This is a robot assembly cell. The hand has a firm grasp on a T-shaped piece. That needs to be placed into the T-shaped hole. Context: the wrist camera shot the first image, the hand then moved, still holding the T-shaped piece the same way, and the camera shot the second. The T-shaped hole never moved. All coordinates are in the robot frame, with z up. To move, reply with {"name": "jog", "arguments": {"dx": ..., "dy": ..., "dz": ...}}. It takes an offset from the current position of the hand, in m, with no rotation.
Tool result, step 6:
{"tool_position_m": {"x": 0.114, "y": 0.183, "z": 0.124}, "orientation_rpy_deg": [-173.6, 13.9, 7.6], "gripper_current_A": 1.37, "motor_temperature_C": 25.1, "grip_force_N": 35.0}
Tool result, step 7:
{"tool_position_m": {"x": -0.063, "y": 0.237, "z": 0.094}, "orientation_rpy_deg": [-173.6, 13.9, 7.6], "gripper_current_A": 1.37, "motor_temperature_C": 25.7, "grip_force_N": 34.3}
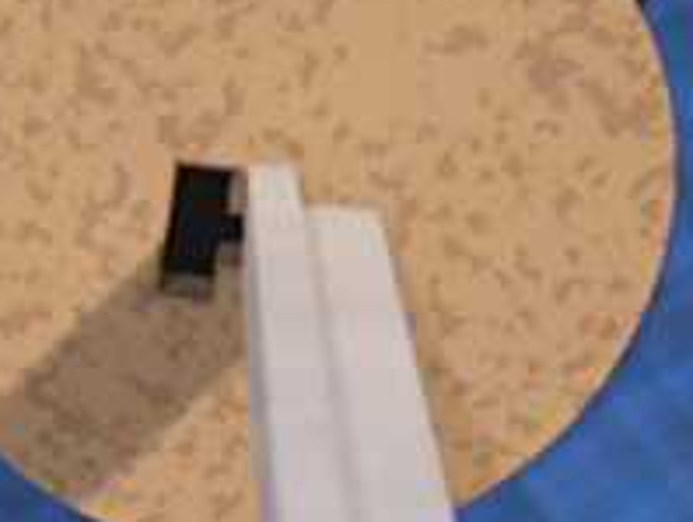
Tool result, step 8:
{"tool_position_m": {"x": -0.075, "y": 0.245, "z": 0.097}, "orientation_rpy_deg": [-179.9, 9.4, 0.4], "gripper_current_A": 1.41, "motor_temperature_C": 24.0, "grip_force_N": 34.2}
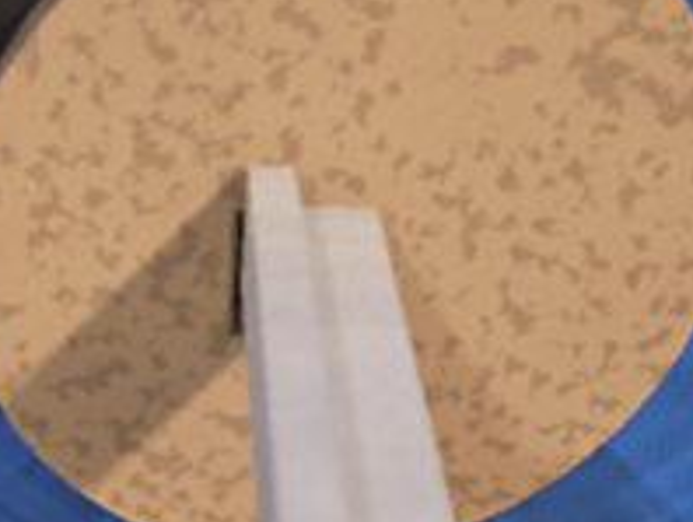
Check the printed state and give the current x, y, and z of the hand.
{"x": -0.075, "y": 0.245, "z": 0.097}
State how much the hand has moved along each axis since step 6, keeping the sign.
{"x": -0.189, "y": 0.062, "z": -0.027}
